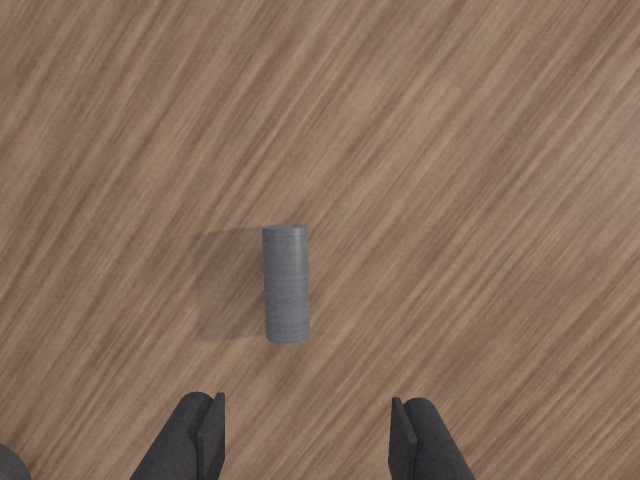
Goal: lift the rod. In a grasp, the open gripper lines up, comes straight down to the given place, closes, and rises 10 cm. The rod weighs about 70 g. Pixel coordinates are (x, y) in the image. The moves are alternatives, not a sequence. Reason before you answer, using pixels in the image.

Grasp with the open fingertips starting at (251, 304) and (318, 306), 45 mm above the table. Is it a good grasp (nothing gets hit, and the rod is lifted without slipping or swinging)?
Way in: clear.
Between the pads: nothing. They close 11 mm short of it.
Answer: No

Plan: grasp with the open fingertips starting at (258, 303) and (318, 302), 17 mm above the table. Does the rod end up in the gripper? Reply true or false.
Way in: clear.
The fingers overlap it by 18 mm from their tips.
Width at the pads: 34 mm
Once gripped, the pads press on it head-on.
Weight: about 70 g
Center of mass: (286, 281), 17 mm horizontally from the middle of where it's gripped
The pads can hold that.
Answer: true

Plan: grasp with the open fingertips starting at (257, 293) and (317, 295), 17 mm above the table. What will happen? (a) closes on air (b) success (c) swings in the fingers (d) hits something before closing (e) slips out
Way in: clear.
The fingers overlap it by 17 mm from their tips.
Width at the pads: 34 mm
Once gripped, the pads press on it about 5° from head-on.
Weight: about 70 g
Center of mass: (286, 281), 10 mm horizontally from the middle of where it's gripped
The pads can hold that.
Answer: b

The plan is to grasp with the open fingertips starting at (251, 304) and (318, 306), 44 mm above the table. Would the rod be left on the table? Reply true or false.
Way in: clear.
Between the pads: nothing. They close 9 mm short of it.
Answer: true

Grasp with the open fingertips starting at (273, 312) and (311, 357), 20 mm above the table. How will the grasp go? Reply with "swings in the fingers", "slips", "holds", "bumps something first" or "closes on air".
Way in: a finger hits the rod at (281, 310).
Answer: bumps something first

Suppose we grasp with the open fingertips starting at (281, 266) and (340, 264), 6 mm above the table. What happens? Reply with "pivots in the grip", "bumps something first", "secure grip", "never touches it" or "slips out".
Way in: a finger hits the rod at (278, 287).
Answer: bumps something first
